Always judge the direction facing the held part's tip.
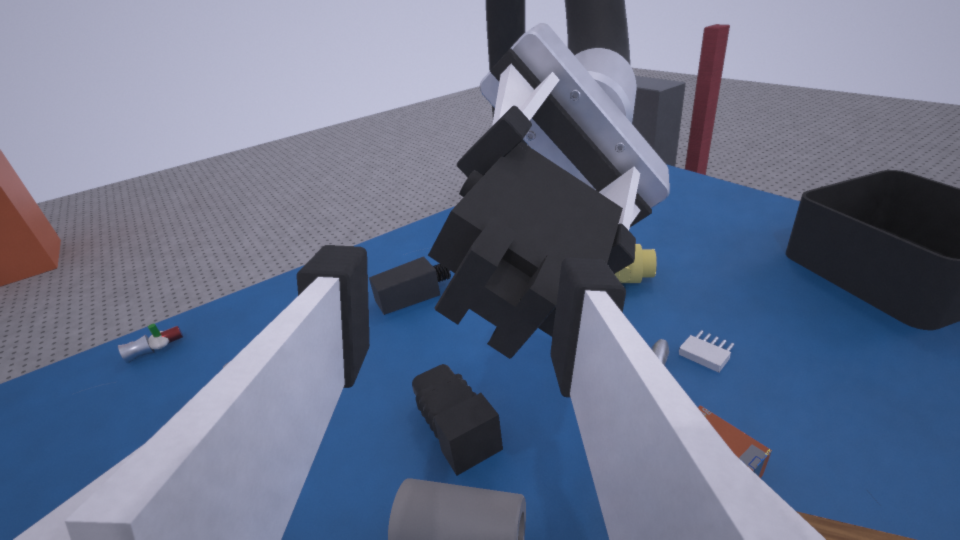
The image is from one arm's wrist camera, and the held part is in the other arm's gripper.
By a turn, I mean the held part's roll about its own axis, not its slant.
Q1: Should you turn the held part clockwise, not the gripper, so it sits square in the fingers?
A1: yes
